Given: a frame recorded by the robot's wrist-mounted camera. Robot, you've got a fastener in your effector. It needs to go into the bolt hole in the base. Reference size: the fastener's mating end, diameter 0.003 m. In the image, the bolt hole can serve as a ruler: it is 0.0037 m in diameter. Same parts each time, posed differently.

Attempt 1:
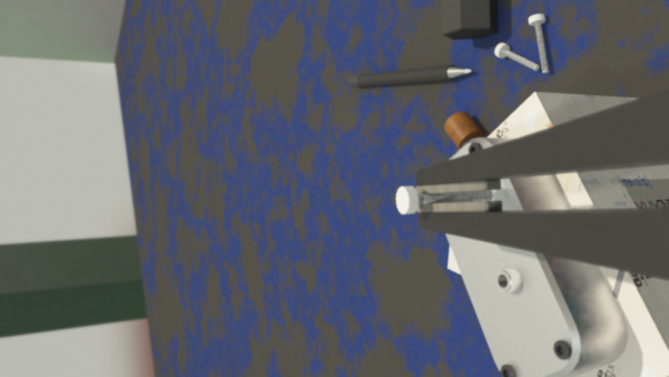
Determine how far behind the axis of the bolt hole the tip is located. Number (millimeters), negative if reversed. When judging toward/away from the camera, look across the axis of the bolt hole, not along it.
0.2
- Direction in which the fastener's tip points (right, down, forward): [0.93, -0.05, 0.36]

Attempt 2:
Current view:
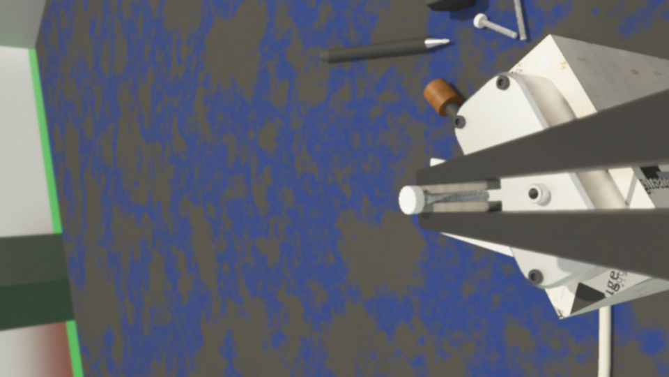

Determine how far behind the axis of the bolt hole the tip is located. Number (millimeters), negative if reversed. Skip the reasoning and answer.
-2.0
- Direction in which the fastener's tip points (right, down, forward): [0.87, -0.03, 0.49]

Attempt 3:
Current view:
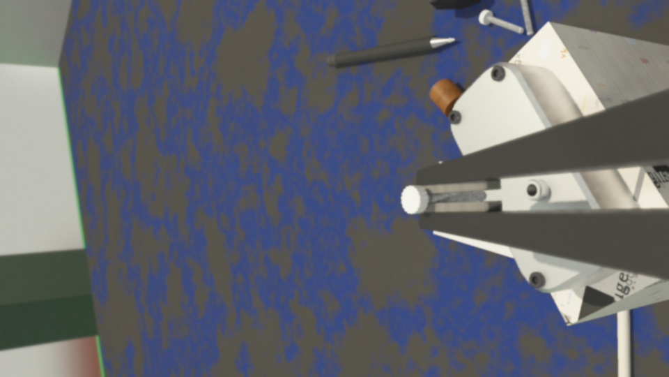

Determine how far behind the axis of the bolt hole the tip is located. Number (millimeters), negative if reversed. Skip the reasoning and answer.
6.5
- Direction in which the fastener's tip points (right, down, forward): [0.83, -0.03, 0.56]

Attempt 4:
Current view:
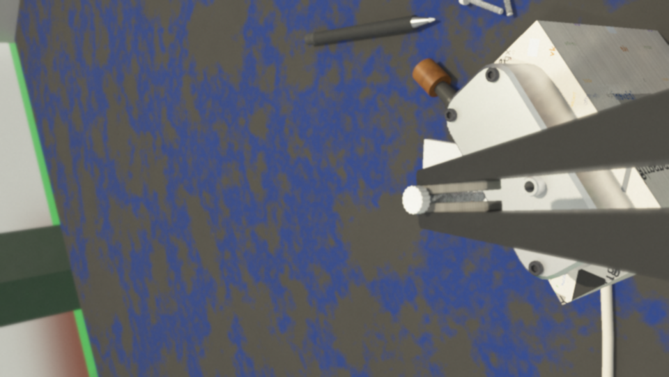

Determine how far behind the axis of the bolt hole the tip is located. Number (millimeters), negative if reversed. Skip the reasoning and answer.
0.0
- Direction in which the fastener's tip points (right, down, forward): [0.80, -0.03, 0.60]

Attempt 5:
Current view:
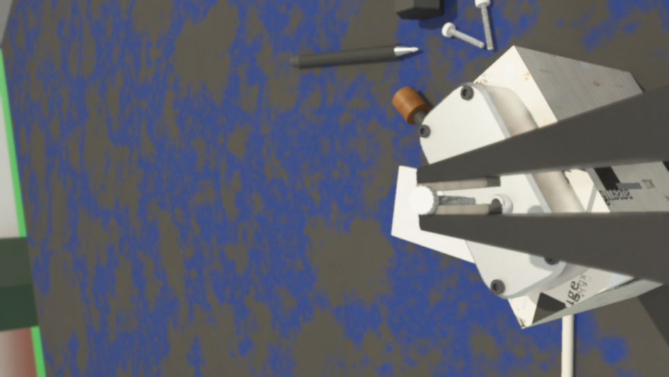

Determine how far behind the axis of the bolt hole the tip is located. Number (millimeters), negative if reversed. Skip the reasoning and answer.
-2.3
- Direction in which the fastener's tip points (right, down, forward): [0.65, 0.03, 0.76]

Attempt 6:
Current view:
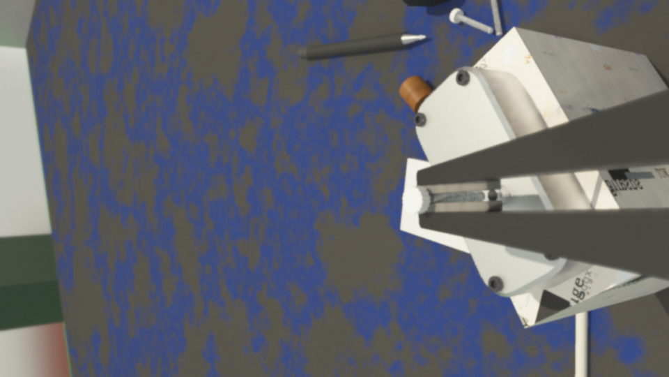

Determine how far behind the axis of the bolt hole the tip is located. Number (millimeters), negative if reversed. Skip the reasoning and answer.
0.0
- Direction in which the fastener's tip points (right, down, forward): [0.80, -0.03, 0.60]

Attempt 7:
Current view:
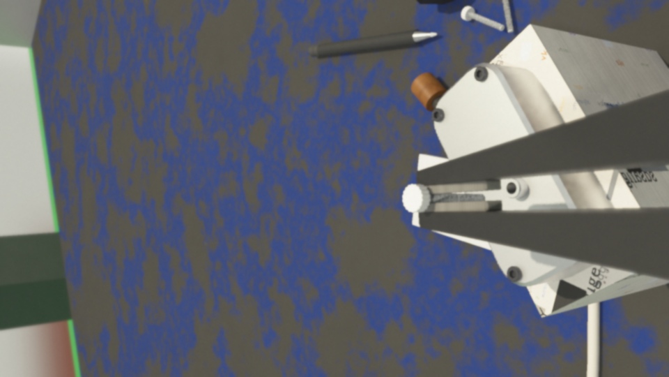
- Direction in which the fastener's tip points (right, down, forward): [0.80, 0.02, 0.60]

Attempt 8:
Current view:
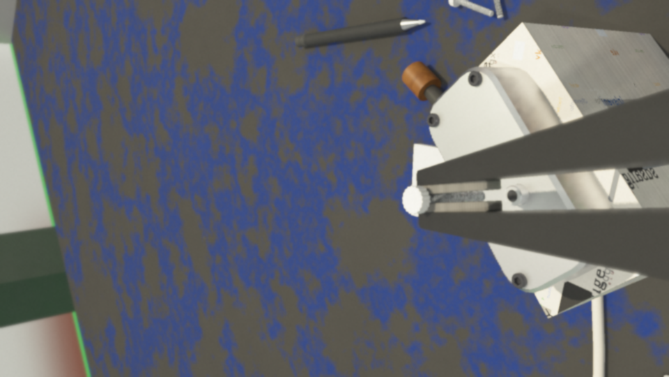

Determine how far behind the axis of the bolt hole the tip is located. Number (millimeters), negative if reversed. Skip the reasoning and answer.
1.4
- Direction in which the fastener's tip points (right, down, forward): [0.80, -0.03, 0.60]
